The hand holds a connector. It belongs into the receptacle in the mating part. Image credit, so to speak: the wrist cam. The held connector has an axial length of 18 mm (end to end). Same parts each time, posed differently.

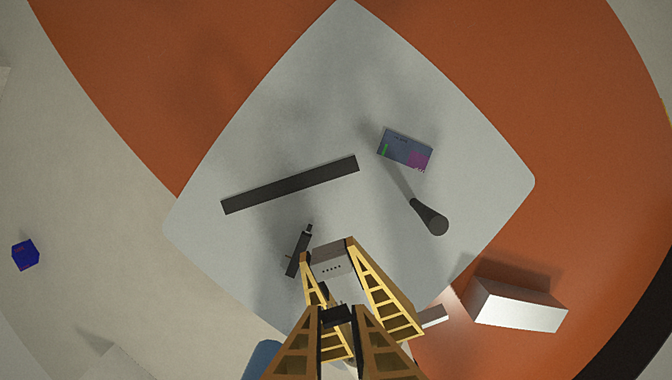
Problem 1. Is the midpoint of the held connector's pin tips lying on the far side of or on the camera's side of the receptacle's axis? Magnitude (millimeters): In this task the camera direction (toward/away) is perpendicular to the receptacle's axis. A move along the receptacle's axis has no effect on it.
far side, 4 mm

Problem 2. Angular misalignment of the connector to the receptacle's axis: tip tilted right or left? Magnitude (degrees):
left, 10°
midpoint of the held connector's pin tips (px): [331, 304]

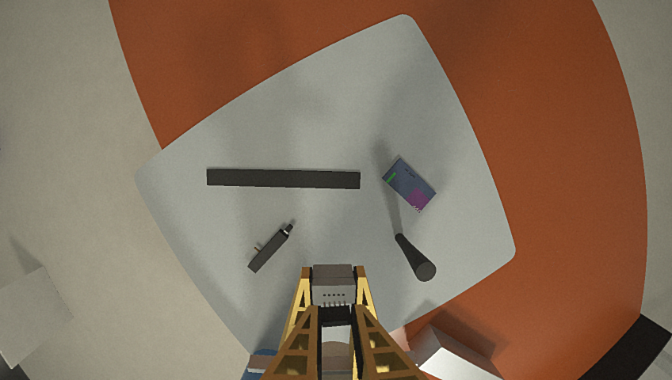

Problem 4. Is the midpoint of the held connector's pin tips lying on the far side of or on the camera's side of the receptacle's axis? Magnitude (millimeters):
camera's side, 2 mm

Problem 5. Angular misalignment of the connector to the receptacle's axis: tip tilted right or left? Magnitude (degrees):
left, 2°
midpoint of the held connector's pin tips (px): [334, 301]

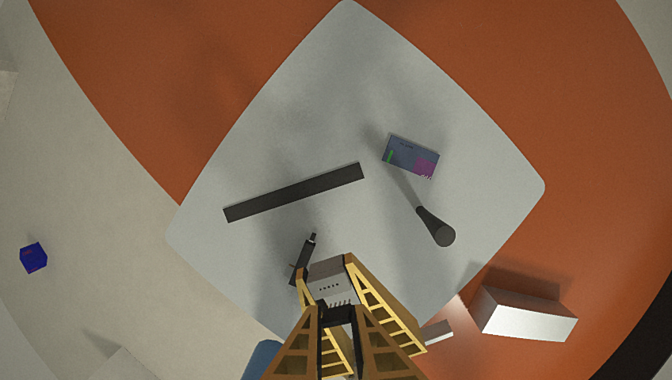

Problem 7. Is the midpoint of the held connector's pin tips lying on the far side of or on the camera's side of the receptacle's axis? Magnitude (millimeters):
camera's side, 3 mm

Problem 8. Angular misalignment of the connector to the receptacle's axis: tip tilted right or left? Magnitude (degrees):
right, 7°
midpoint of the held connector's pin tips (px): [340, 301]

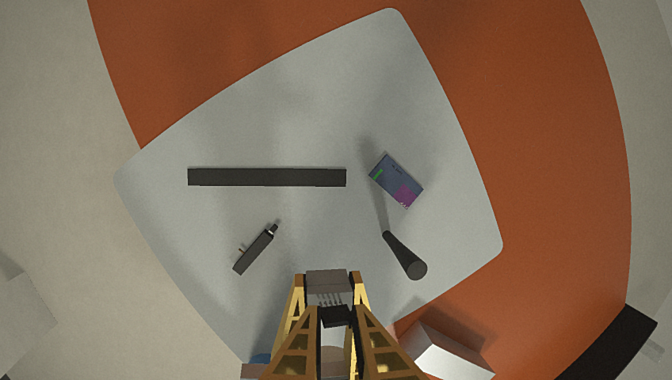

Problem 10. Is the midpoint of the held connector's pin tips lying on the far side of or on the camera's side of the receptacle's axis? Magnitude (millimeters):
camera's side, 2 mm

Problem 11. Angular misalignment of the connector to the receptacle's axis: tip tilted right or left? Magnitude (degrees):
left, 7°
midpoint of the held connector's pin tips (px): [330, 300]

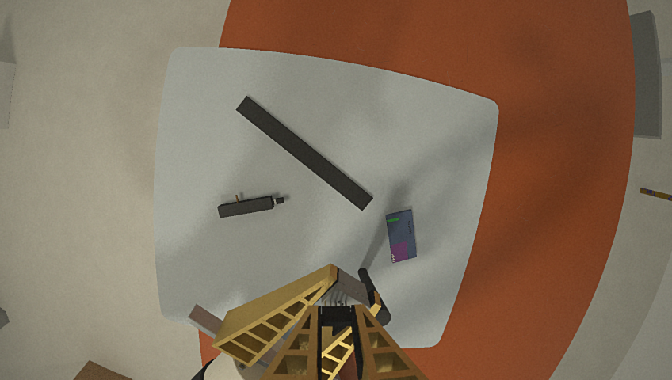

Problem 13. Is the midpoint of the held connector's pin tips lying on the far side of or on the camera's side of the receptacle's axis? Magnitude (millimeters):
camera's side, 5 mm

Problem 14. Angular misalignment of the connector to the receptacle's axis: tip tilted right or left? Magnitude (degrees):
right, 1°
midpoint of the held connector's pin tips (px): [335, 301]

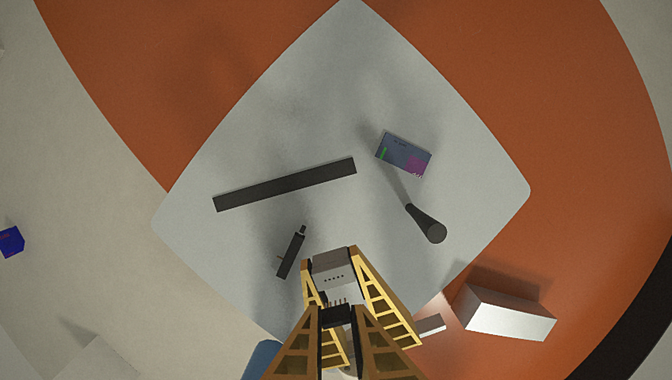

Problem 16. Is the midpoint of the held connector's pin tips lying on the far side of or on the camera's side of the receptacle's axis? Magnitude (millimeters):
0 mm

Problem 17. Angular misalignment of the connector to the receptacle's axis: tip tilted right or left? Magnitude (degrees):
0°
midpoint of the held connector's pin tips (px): [335, 300]

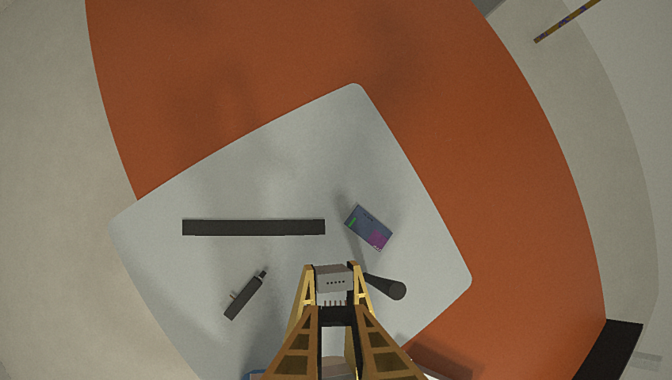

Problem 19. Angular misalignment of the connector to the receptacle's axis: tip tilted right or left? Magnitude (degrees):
right, 12°
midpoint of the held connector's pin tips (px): [335, 301]

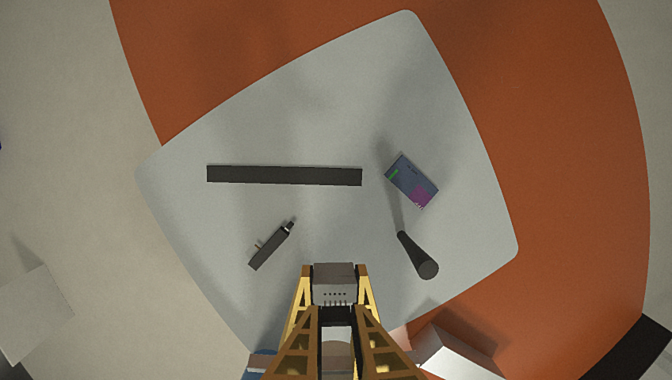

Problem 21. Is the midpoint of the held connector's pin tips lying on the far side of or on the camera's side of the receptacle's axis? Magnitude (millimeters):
0 mm

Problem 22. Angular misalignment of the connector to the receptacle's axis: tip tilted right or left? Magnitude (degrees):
0°
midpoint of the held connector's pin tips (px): [335, 301]
